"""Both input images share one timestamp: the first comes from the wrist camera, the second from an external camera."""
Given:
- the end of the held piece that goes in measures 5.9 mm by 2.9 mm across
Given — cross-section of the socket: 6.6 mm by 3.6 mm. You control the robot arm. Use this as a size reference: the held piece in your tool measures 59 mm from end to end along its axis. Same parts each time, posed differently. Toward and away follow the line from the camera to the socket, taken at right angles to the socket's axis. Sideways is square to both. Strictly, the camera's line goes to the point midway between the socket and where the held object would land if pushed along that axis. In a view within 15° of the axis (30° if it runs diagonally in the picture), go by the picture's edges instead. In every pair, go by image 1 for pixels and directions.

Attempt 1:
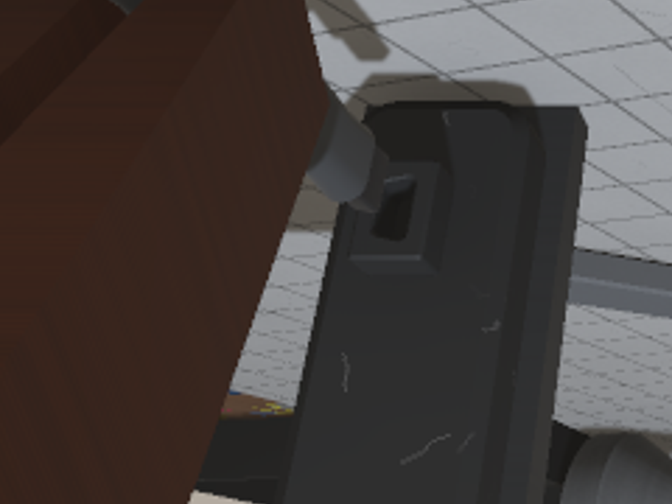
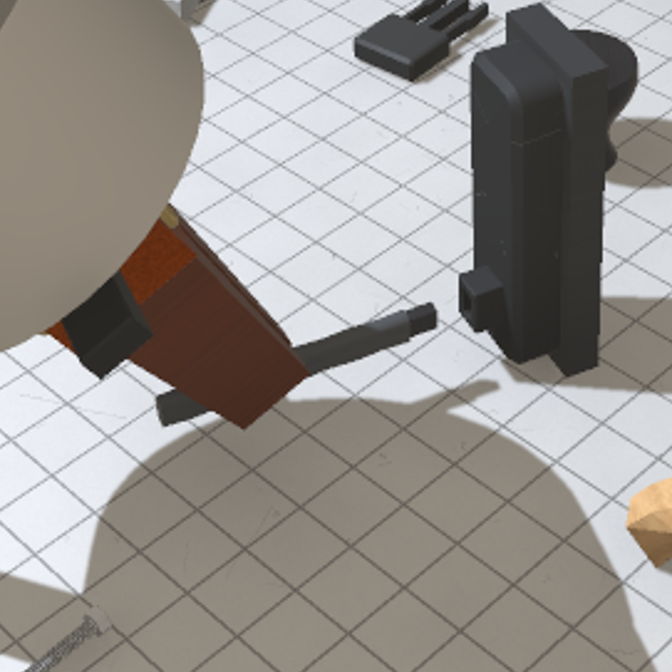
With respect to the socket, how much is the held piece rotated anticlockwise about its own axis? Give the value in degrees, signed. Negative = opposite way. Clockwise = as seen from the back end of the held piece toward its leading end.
0
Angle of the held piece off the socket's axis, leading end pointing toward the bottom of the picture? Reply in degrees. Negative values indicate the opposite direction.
0
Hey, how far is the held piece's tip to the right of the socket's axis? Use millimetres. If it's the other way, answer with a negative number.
0.0
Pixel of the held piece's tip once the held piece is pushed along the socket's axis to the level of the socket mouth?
[393, 207]

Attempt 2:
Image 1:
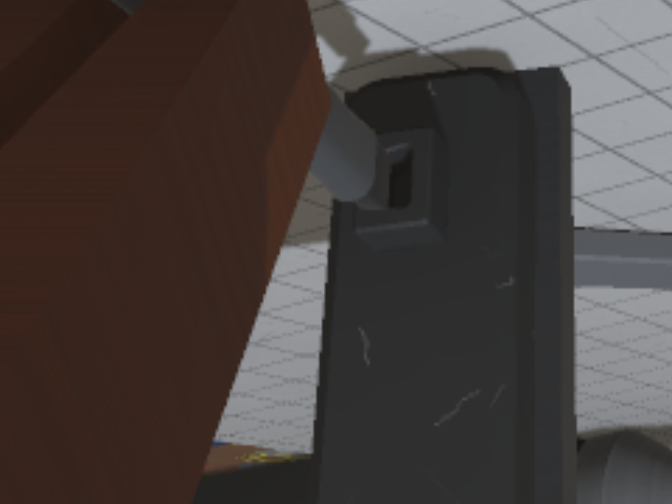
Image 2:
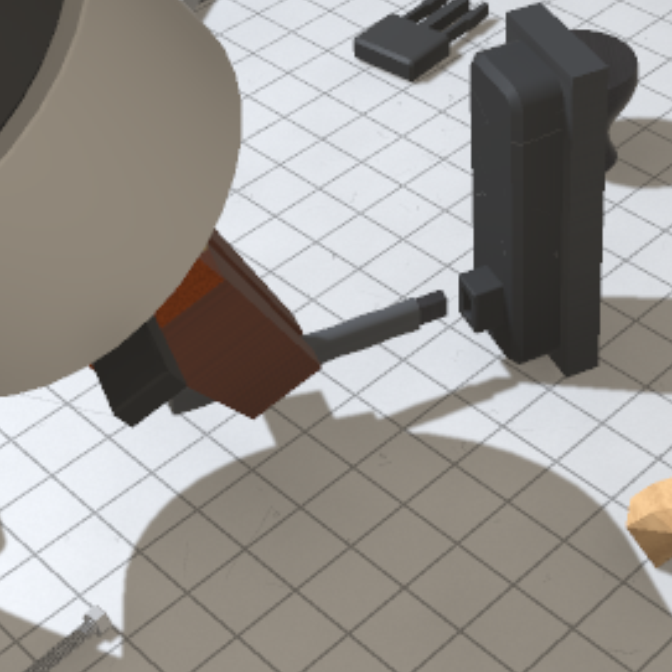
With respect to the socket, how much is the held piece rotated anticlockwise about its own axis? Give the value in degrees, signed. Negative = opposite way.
0
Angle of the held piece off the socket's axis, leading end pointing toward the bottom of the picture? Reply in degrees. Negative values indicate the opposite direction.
0
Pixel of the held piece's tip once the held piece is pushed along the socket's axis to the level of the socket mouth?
[391, 199]

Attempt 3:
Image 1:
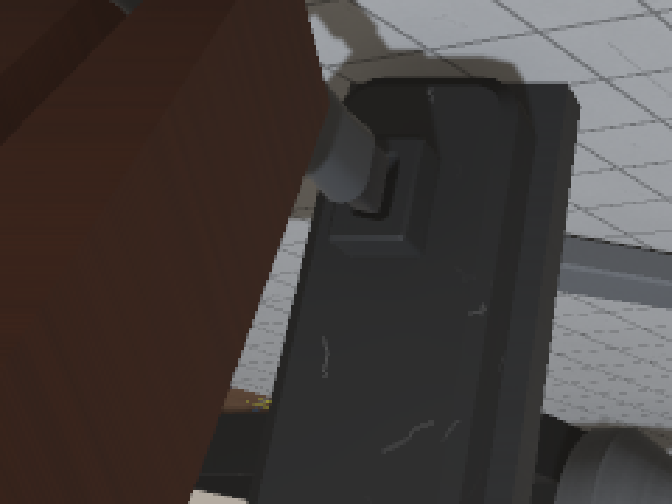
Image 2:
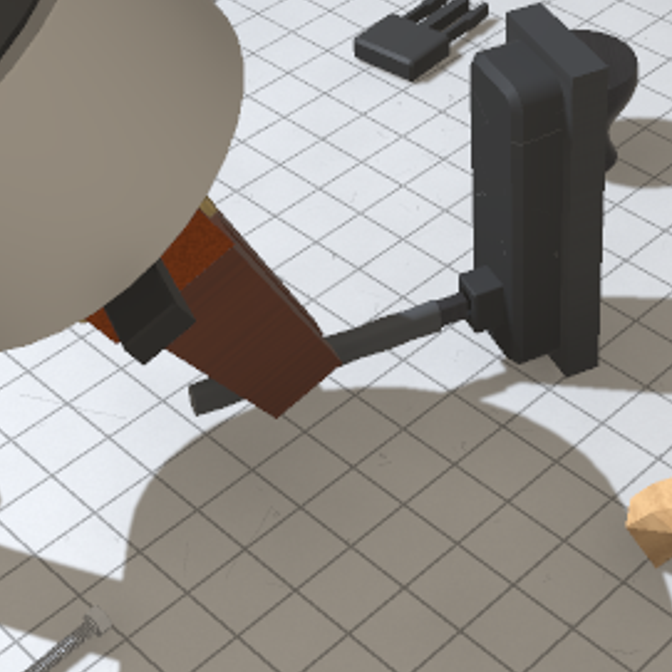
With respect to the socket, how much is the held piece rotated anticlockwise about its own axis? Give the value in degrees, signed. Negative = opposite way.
0
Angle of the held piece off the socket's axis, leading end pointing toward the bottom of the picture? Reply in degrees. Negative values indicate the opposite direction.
0
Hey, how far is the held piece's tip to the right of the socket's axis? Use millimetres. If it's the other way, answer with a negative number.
-0.2
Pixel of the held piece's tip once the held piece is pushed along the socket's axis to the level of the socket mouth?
[372, 187]

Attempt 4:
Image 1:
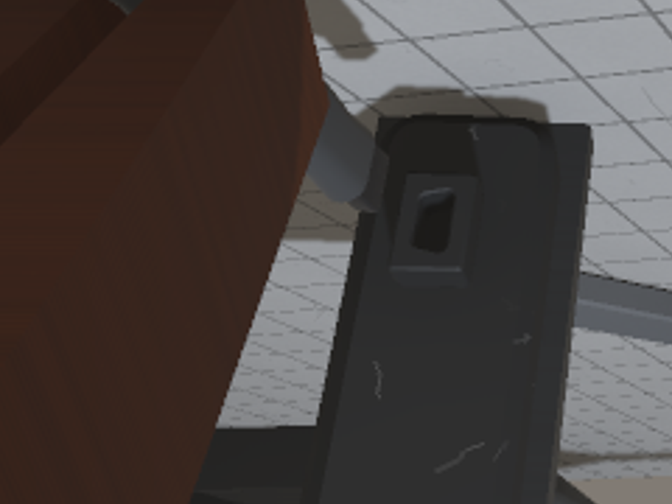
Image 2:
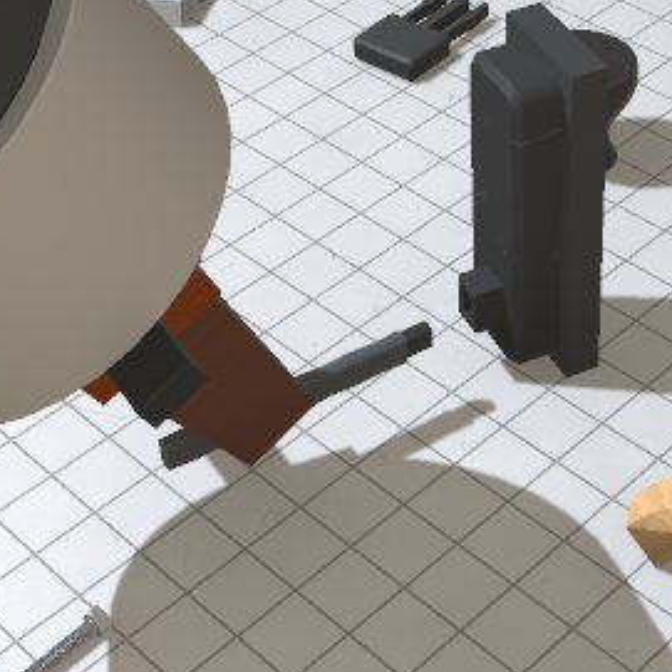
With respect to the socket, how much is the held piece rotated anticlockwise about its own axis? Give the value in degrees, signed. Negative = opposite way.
0
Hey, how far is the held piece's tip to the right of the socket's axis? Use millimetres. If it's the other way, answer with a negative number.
-3.7
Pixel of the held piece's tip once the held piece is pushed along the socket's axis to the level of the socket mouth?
[389, 218]
